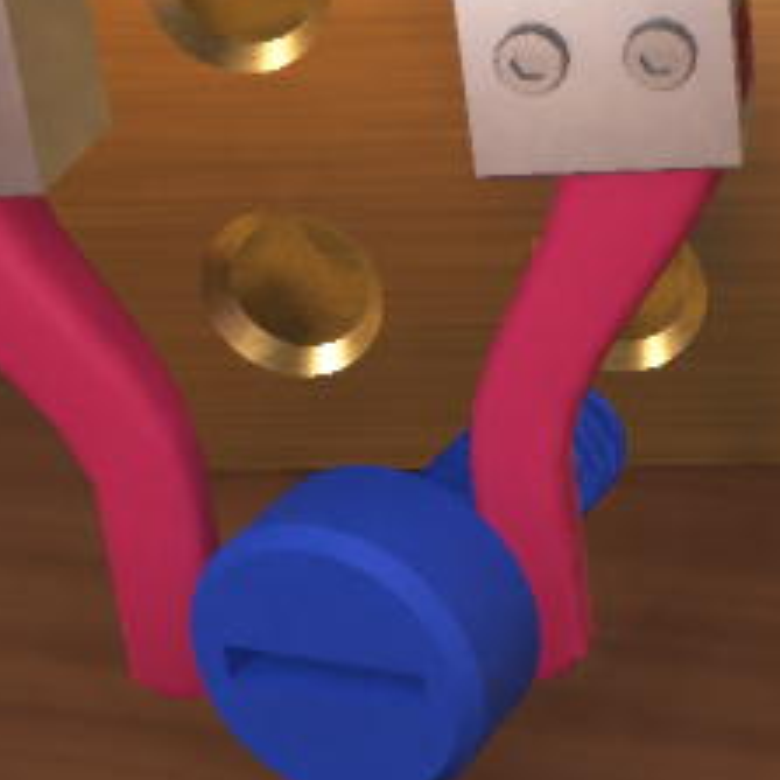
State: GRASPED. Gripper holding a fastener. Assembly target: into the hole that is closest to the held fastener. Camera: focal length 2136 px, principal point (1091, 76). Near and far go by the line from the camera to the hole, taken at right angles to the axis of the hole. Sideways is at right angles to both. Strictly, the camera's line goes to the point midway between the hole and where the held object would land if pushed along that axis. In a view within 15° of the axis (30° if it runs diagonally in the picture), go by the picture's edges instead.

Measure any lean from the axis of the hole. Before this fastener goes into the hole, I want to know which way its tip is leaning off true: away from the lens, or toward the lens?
Toward the lens
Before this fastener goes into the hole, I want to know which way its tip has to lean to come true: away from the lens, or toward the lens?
Away from the lens
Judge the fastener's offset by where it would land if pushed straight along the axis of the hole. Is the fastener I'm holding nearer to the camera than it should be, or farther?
It's farther than it should be.
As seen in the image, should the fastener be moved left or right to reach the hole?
Left
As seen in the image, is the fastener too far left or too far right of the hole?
Too far right
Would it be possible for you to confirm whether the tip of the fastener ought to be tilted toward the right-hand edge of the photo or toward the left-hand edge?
It ought to be tilted toward the left-hand edge.
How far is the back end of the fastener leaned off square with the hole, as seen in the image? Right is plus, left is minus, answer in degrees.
-10°
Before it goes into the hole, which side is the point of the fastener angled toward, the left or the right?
It's angled toward the right.
